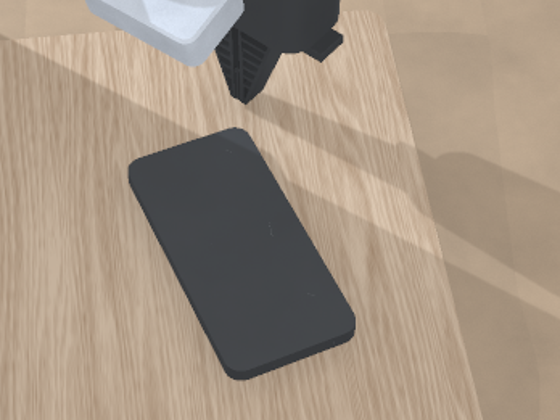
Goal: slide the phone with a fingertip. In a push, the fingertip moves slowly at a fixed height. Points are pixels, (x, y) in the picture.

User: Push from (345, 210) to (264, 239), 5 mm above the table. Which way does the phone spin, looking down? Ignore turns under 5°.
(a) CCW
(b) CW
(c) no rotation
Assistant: c
